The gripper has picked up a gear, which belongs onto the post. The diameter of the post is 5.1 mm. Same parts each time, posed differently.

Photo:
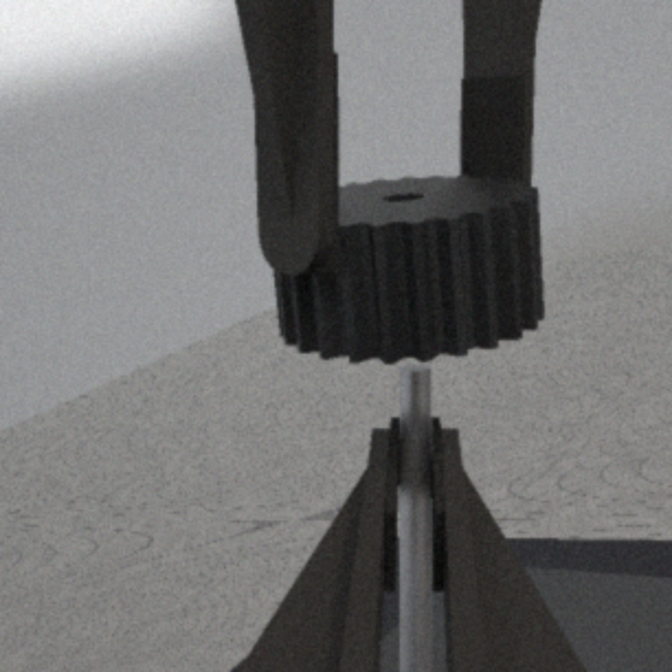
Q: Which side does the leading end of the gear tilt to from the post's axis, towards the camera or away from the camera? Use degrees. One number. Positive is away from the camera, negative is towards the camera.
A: +8
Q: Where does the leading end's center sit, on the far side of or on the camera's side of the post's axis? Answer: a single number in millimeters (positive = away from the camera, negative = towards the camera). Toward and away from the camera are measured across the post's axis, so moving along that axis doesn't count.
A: 0
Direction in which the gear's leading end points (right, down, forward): [0.07, 0.97, 0.21]

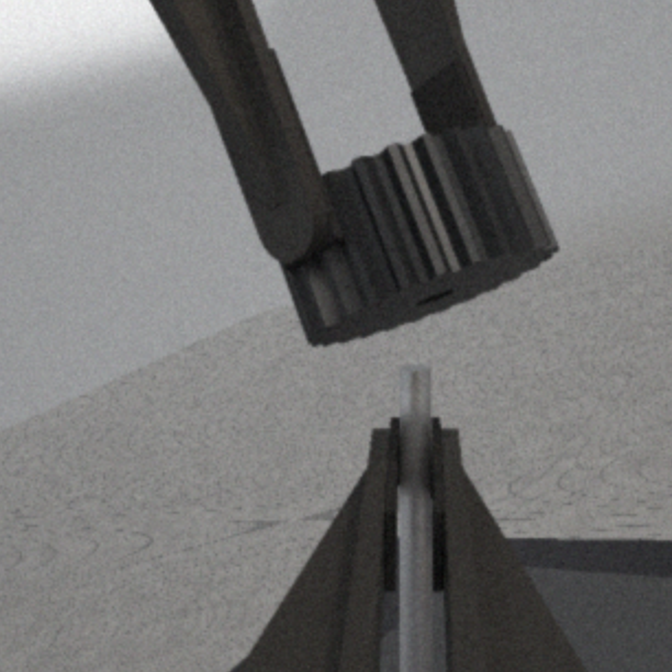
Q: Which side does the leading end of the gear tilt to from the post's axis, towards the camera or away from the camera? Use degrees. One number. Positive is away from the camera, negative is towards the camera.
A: -16
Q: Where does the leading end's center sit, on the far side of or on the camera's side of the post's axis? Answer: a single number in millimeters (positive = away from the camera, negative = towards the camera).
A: -2
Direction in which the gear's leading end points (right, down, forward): [0.36, 0.92, -0.18]

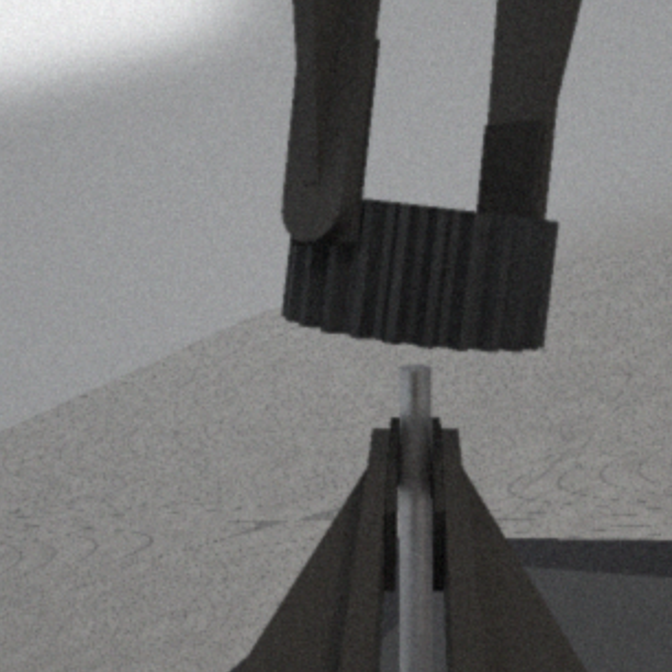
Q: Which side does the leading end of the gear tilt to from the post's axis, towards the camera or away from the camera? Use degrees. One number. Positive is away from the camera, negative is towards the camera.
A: -2
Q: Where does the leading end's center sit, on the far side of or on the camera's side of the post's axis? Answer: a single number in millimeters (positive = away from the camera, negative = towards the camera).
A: 0
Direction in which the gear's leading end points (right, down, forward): [-0.12, 0.99, 0.03]

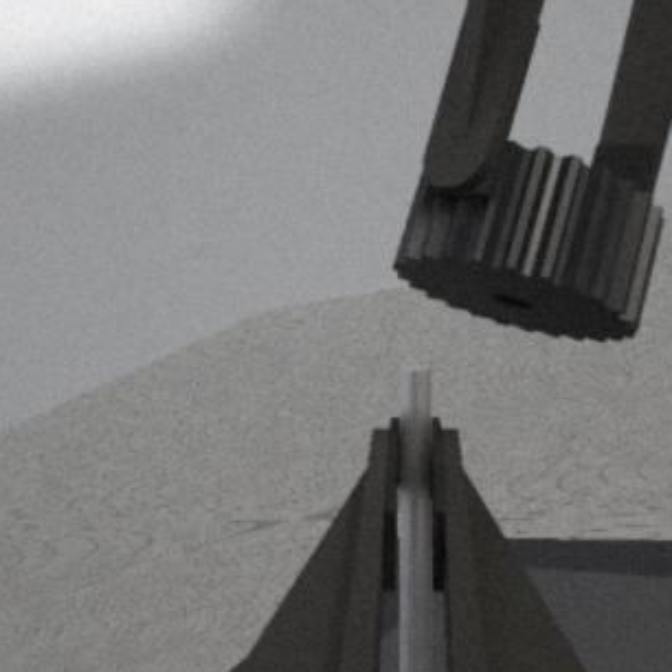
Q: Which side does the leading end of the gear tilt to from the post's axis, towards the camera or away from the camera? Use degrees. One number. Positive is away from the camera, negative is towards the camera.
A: -21
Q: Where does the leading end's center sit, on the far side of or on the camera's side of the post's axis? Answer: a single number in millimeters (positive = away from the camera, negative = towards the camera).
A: +8
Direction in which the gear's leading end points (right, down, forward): [-0.28, 0.92, -0.26]

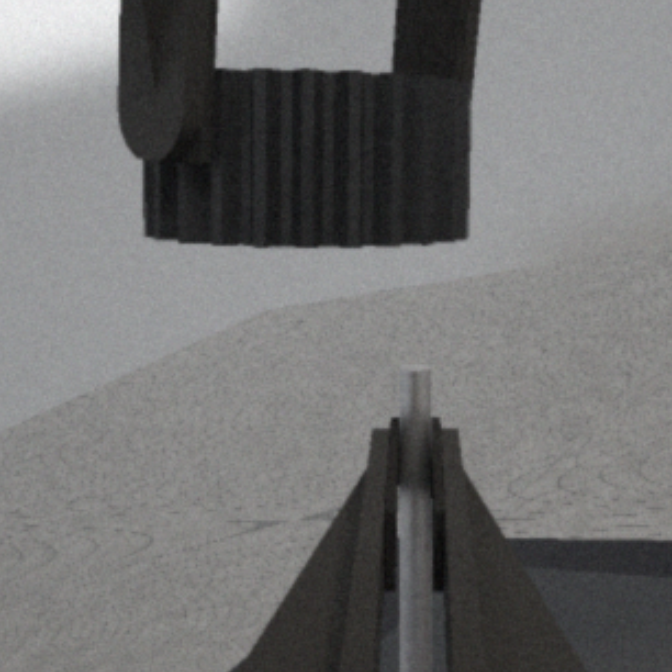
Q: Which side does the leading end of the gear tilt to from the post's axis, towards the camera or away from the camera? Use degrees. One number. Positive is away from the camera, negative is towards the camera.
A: 0
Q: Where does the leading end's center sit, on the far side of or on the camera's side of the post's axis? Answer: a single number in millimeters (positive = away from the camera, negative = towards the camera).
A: -27
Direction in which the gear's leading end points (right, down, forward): [-0.02, 1.00, 0.08]

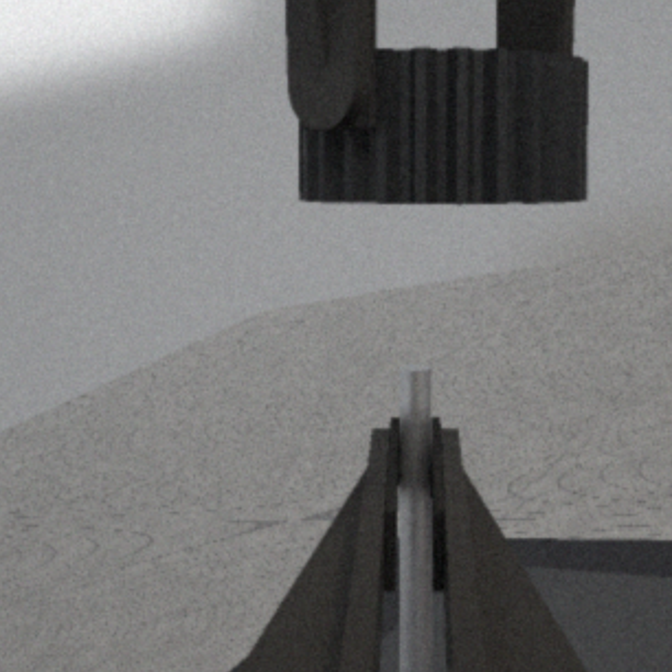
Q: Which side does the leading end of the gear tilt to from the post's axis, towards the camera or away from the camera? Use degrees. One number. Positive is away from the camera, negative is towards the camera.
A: 0
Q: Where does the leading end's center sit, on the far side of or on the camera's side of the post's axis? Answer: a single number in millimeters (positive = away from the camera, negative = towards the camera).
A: -11
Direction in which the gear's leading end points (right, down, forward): [0.00, 1.00, 0.07]

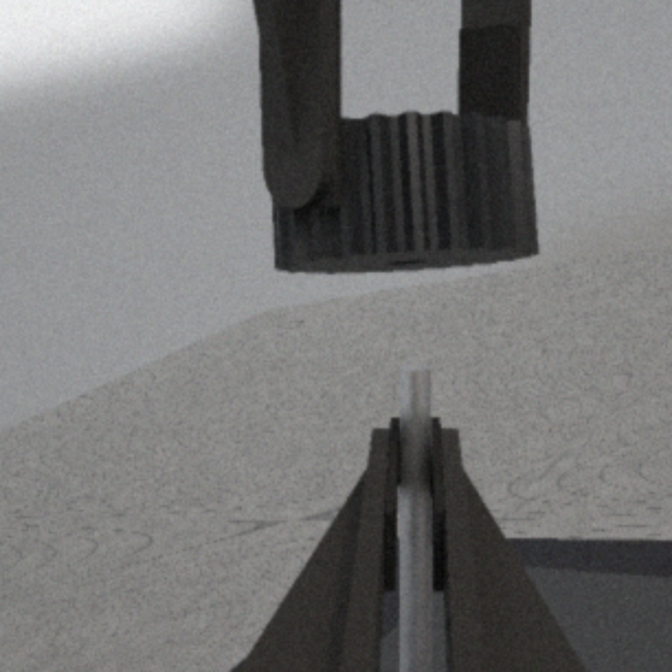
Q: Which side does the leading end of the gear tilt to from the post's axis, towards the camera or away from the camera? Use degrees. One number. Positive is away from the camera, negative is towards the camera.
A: -10
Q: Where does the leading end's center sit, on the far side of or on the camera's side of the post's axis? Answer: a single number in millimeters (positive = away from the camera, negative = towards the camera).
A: +1
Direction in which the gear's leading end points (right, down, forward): [0.06, 0.99, -0.10]

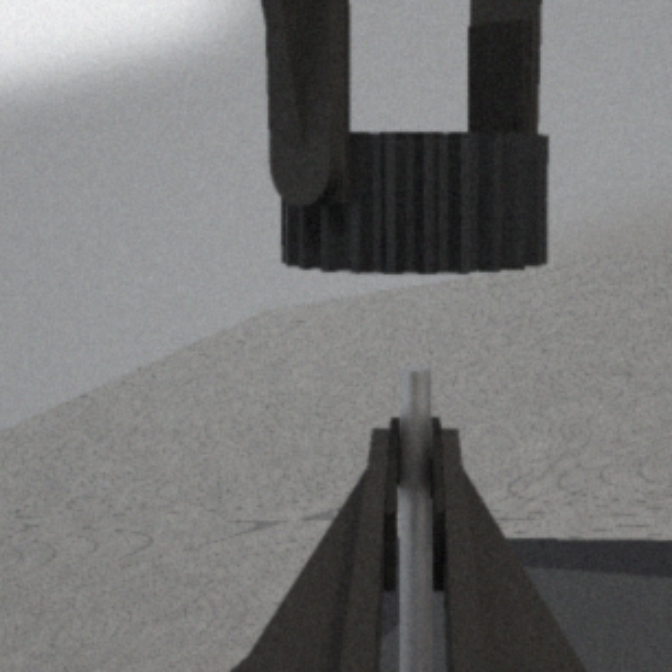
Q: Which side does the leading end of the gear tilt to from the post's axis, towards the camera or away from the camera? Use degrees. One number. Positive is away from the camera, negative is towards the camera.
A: 0
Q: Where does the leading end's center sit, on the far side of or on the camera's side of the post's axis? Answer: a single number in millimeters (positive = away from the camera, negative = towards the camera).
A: 0
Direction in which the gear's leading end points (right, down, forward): [0.00, 1.00, 0.07]
